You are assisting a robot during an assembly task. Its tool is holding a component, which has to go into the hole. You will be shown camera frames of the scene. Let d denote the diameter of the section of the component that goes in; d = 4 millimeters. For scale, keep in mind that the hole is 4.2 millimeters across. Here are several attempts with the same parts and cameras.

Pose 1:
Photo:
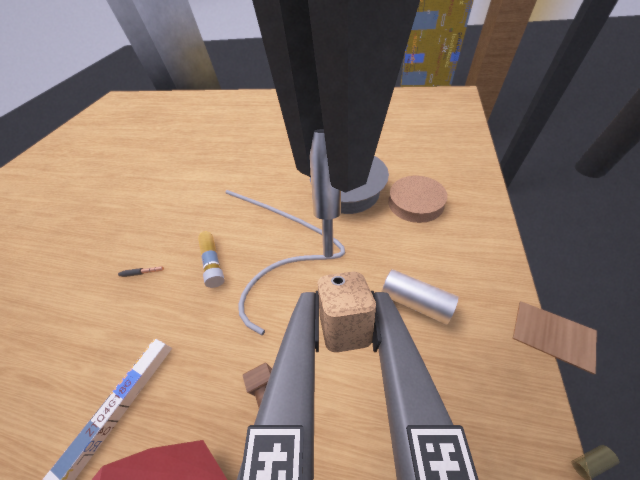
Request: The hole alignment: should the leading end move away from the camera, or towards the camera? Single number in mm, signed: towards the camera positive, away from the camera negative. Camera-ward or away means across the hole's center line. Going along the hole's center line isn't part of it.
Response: -3.4

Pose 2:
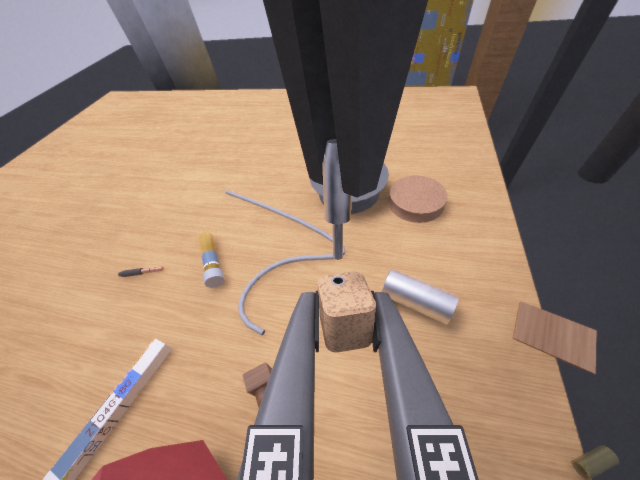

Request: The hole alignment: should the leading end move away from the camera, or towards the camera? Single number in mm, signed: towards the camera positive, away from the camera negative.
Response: 0.1

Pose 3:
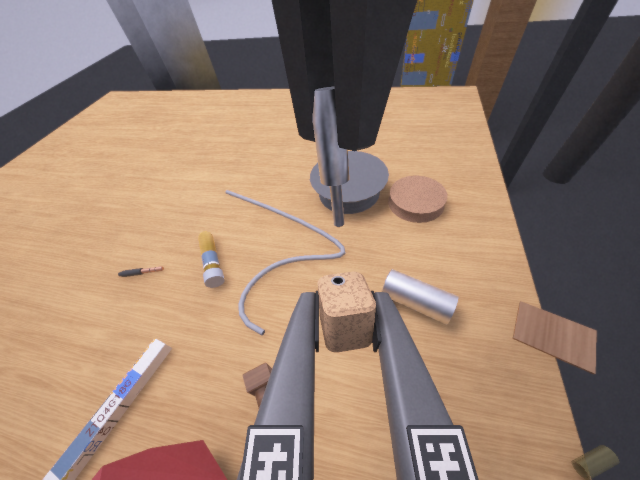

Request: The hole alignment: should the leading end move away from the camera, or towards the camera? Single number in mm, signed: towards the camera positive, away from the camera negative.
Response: 0.8

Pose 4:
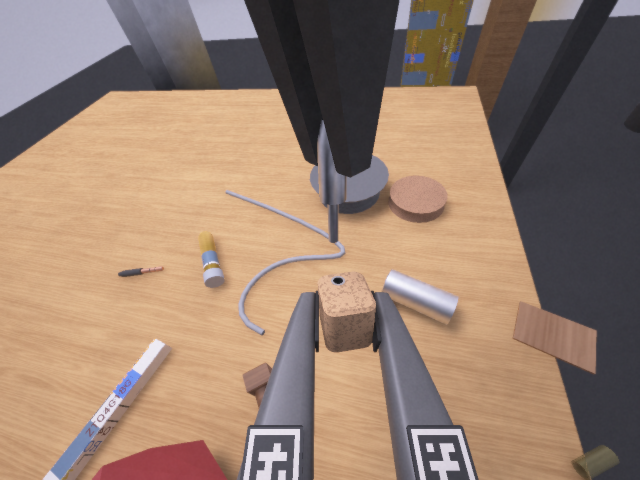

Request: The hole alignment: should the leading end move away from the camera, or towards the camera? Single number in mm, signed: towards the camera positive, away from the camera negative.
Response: 3.0

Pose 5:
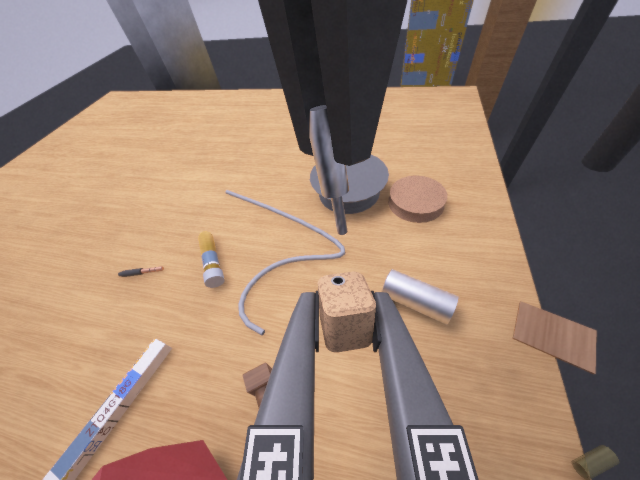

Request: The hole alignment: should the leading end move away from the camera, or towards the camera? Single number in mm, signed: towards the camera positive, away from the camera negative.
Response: 2.2

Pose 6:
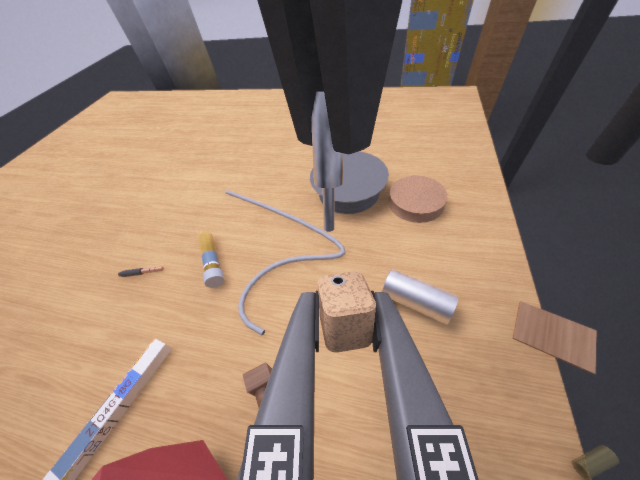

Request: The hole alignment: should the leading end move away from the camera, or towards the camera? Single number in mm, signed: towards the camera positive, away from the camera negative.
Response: -1.0

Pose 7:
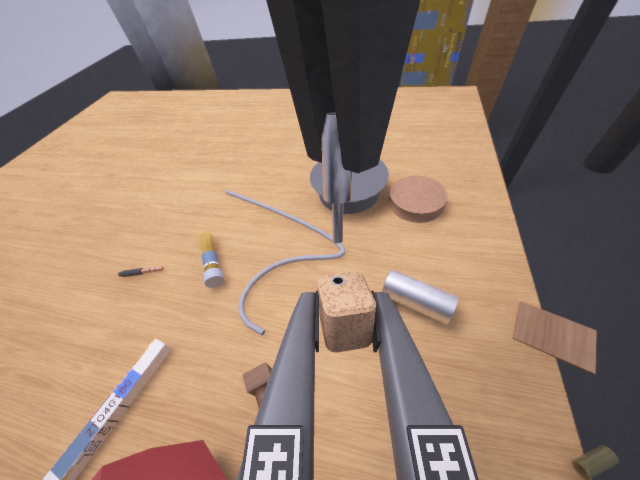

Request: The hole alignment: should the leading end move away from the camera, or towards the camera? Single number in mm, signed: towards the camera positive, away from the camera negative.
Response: 0.0

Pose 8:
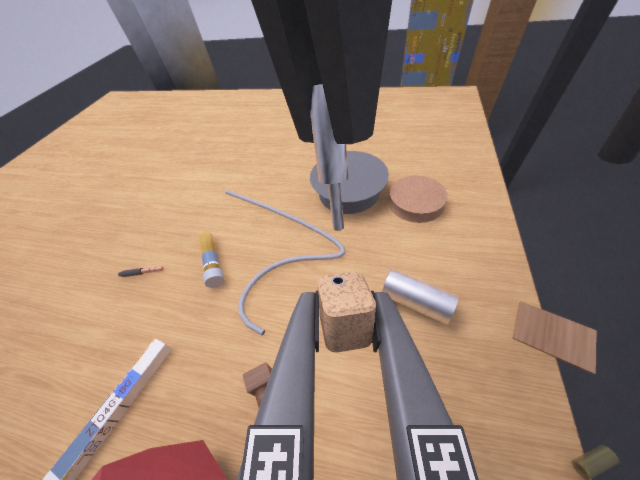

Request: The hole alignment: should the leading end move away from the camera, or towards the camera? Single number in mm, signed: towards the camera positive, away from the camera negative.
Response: -4.1
